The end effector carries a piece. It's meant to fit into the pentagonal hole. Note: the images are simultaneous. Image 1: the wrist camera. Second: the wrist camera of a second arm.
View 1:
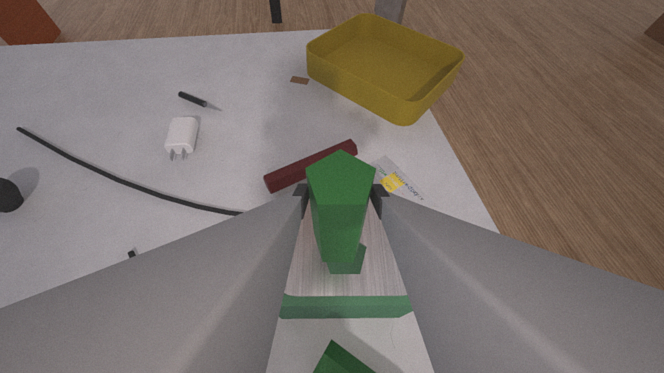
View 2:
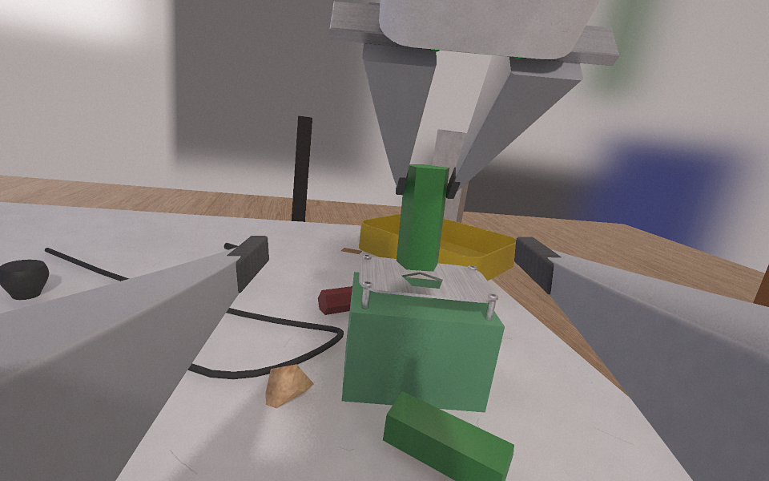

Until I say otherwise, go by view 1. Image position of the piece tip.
[337, 242]

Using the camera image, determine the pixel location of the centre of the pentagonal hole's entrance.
[344, 254]

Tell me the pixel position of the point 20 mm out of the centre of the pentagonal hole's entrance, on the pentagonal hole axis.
[347, 242]

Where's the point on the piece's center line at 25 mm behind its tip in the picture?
[338, 224]

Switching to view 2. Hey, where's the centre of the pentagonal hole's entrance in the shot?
[423, 280]

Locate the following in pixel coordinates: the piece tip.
[417, 264]

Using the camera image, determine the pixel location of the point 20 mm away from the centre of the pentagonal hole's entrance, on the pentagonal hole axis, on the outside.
[427, 253]

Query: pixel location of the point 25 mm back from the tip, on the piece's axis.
[421, 230]

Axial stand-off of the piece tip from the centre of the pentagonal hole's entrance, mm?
10 mm

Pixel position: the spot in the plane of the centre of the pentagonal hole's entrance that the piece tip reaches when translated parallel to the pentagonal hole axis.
[415, 277]

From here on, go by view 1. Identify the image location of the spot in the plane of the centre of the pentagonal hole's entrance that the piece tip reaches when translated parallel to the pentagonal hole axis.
[336, 247]

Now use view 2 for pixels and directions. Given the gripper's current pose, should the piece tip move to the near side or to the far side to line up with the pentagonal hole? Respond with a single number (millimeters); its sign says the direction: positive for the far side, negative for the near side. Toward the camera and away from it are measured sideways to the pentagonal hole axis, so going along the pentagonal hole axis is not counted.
-3

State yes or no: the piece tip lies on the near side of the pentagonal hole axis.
no

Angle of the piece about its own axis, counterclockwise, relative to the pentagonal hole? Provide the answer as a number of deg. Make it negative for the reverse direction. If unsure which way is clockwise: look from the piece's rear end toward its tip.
-1

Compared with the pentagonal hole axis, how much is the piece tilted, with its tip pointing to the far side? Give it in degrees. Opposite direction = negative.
-1

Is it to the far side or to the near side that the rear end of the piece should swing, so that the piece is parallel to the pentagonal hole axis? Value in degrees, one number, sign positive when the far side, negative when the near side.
-1

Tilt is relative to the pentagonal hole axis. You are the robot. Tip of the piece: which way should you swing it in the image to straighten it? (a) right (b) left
b
